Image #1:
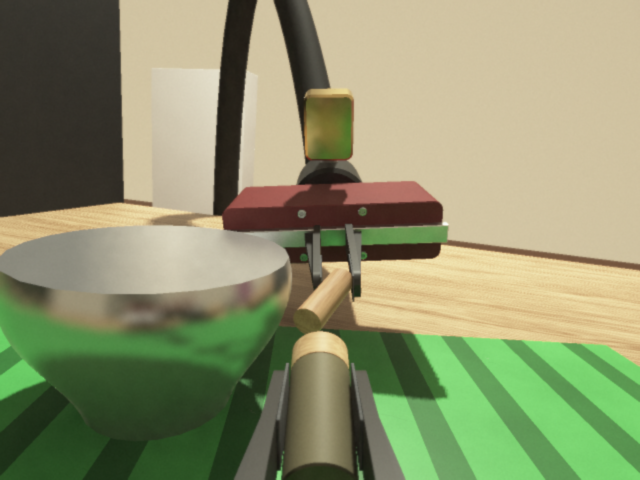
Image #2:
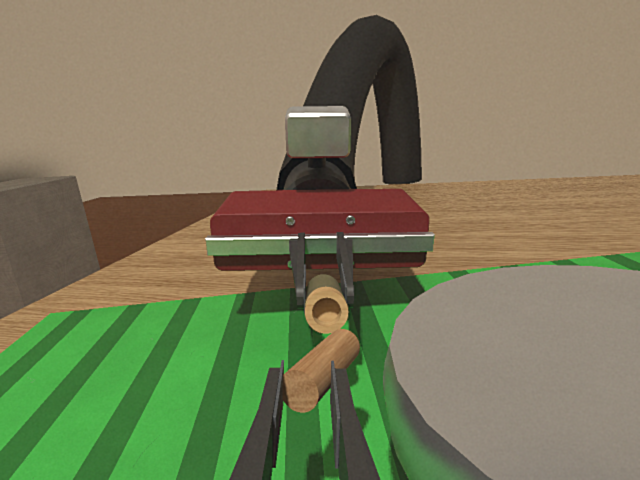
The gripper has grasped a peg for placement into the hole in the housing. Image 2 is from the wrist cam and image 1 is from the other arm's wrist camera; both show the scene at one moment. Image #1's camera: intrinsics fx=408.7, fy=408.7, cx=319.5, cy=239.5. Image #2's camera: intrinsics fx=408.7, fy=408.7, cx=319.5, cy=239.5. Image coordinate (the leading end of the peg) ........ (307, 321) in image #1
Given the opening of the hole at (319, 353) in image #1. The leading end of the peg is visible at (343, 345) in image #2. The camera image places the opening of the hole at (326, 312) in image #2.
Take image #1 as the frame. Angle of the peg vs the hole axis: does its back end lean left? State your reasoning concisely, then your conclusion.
Leading end at (307, 321)
30 mm back along its center line: (338, 283)
If it were straight, that would be at (309, 278)
The difference has a component of 29.5 px right
At about 2.41 px/mm, that's 29.5 / 2.41 = 12.2 mm
Its back end leans asin(12.2 / 30) = 24° that way, so its leading end points left
Answer: no

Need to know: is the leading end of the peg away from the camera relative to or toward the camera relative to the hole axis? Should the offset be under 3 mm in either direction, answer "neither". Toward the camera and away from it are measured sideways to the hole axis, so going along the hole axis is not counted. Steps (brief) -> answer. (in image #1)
Image #1: leading end at (307, 321), hole at (319, 353)
Image #2: leading end at (343, 345), hole at (326, 312)
Let g be the gap along the axis, d the offset away from image #1's camera, and s the offset to the right in image #1
s ≈ -4.4 mm
In image #1 it looks 10.8 mm out along the axis: 0.65 g - 0.76 d - 0.02 s = 10.8
In image #2 it looks 11.3 mm out along the axis: 0.24 g + 0.96 d - 0.11 s = 11.3
Solving: g = 22.9 mm, d = 5.5 mm
Answer: away

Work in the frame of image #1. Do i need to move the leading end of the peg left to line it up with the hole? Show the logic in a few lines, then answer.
Leading end at (307, 321), hole at (319, 353)
Gap along the axis ≈ 22.8 mm
Pushed straight in, it lands at (304, 367)
Its miss has a component of 14.7 px left
Scale that way ≈ 3.36 px/mm
Offset = 14.7 / 3.36 = 4.4 mm
Answer: no

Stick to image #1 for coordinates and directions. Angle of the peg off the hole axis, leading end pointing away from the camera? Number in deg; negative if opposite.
-1
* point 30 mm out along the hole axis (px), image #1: (319, 297)
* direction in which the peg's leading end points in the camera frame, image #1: [-0.41, 0.36, -0.84]
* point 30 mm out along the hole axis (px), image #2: (330, 336)
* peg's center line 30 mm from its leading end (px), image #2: (304, 385)
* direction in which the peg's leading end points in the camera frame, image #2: [0.39, -0.10, 0.92]
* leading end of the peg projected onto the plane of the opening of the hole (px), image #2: (338, 325)
